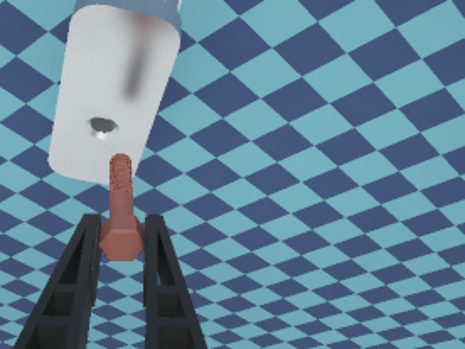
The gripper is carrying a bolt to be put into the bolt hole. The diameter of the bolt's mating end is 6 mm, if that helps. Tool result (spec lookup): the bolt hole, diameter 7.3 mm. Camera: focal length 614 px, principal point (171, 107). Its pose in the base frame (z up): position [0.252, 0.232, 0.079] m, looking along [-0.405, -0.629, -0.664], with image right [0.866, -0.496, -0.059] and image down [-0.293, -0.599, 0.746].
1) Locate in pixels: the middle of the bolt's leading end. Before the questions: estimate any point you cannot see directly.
(120, 161)
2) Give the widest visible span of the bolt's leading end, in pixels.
21
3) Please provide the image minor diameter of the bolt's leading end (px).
18
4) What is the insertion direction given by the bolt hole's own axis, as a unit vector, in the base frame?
[0.00, 0.00, -1.00]
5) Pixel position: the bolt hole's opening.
(102, 128)
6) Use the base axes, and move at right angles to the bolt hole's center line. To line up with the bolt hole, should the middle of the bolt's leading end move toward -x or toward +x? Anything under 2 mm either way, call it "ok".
-x
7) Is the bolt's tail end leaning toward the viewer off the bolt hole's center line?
Yes
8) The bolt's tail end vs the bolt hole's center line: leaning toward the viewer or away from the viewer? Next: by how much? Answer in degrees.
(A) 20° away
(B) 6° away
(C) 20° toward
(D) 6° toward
C
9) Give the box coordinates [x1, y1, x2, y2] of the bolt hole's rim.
[89, 119, 114, 136]
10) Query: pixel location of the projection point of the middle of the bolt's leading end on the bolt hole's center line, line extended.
(96, 161)
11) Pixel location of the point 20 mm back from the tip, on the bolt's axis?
(121, 208)
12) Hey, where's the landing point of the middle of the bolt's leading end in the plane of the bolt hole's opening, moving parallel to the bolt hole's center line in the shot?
(125, 128)
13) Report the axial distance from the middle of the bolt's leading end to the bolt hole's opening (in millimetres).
11.7
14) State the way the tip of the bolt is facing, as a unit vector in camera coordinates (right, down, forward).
[-0.09, -0.49, 0.87]
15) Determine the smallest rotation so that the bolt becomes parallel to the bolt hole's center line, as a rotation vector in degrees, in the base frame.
[12, -17, 0]
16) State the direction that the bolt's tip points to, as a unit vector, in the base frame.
[-0.28, -0.21, -0.94]
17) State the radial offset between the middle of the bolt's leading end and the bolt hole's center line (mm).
6.6
